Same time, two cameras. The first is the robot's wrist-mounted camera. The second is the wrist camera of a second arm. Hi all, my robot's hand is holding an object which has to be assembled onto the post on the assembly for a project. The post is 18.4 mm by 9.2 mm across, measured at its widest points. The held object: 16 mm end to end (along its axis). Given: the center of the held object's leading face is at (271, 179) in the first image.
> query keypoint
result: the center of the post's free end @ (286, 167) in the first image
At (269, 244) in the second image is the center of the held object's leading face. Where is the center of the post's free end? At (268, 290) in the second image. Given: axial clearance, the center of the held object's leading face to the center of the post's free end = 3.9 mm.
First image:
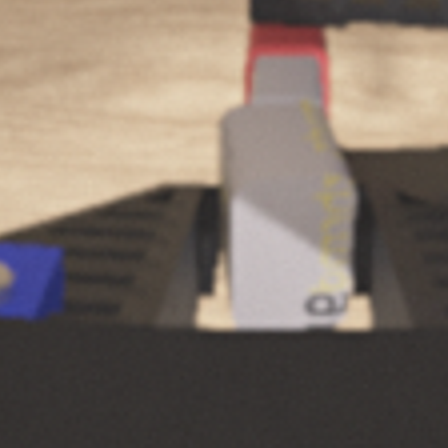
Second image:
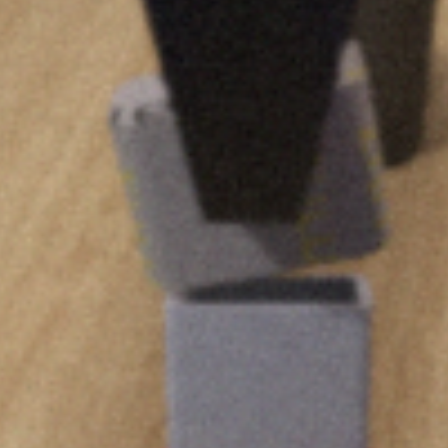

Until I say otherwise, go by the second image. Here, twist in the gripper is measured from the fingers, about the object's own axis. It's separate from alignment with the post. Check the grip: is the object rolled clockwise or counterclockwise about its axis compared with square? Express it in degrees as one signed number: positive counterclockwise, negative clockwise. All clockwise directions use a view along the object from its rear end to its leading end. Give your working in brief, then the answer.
Across its leading end, its midline runs from (149, 264) to (389, 221)
Square in the fingers, that would run from (149, 265) to (389, 221)
So it's rolled about 1° clockwise
So: -1

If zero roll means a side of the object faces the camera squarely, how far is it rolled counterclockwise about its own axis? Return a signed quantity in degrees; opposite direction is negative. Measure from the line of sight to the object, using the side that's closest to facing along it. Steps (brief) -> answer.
Across its leading end, its midline runs from (149, 264) to (389, 221)
Square to the camera, that would run from (149, 268) to (388, 218)
So it's rolled about 4° clockwise
So: -4

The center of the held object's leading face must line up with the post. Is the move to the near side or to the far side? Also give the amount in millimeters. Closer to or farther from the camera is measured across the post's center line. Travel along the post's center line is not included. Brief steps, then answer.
The second image: leading end at (269, 244), post at (268, 290)
The first image: leading end at (271, 179), post at (286, 167)
Let g be the gap along the axis, d the offset away from the second image's camera, and s the offset to the right in the second image
s ≈ 0.1 mm
In the second image it looks 4.2 mm out along the axis: 0.95 g + 0.33 d = 4.2
In the first image it looks -1.8 mm across the axis (right is positive): -1.0 d + 0.01 s = -1.8
Solving: g = 3.8 mm, d = 1.8 mm
So: near side, 1.8 mm

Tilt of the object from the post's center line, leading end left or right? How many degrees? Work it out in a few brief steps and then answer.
Leading end at (269, 244)
10 mm back along its center line: (248, 144)
If it were straight, that would be at (269, 137)
The difference has a component of 20.9 px left
At about 11.27 px/mm, that's 20.9 / 11.27 = 1.9 mm
Its rear end leans asin(1.9 / 10) = 11° that way, so its leading end points right
So: right, 11°

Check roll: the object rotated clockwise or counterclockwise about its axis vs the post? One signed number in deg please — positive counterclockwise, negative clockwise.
0

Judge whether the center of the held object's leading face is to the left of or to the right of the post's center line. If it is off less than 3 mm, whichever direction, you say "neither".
neither

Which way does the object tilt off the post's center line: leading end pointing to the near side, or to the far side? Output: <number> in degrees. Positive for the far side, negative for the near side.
9
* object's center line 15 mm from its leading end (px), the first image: (291, 254)
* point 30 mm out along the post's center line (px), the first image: (286, 282)
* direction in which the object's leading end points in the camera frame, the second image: [0.19, 0.95, 0.26]
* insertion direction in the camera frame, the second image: [0.00, 0.99, 0.11]
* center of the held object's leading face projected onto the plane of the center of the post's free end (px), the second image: (269, 284)
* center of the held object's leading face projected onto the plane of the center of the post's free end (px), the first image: (272, 167)
